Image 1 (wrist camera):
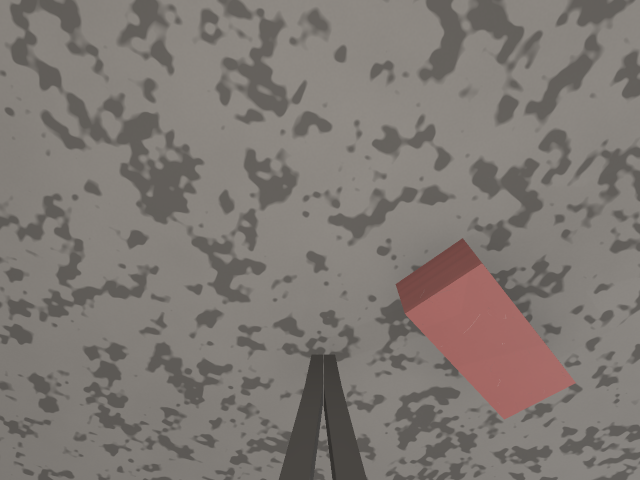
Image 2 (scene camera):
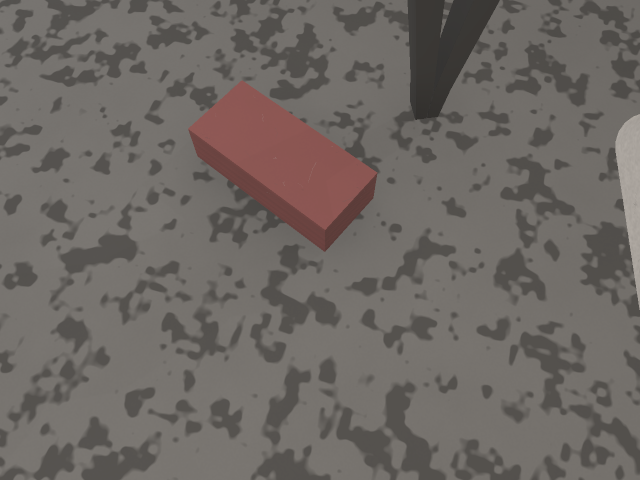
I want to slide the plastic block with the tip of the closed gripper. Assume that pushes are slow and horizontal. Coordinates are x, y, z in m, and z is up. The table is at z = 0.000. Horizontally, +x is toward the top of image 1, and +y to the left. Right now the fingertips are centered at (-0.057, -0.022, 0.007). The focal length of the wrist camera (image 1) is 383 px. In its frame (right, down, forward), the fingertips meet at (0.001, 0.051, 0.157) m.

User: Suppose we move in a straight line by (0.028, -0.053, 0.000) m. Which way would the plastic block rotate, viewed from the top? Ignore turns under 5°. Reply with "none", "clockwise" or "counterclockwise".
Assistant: clockwise
